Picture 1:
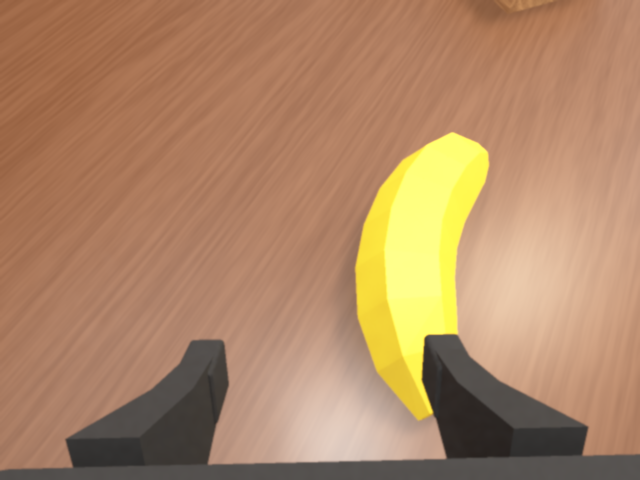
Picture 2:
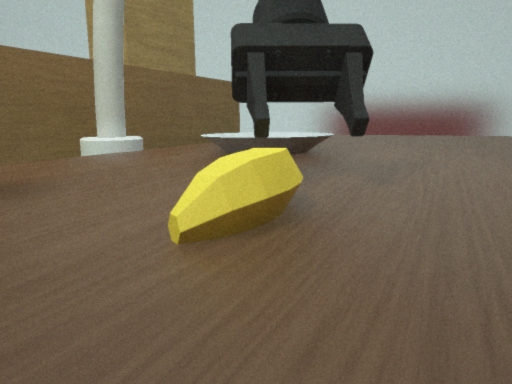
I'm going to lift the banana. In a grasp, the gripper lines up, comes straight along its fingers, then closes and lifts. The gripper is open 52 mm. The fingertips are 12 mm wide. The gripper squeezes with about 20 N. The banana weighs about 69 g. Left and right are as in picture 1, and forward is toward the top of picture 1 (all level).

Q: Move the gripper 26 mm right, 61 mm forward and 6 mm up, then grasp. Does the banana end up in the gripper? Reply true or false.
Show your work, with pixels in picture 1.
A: Open fingertips: (323, 168) and (483, 164)
Their height above the table: 46 mm
Way in: clear.
Between the pads: nothing. They close 14 mm to the side of it.
Answer: false

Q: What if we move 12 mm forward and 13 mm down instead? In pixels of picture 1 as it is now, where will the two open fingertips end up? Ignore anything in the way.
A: (239, 335) and (409, 331)
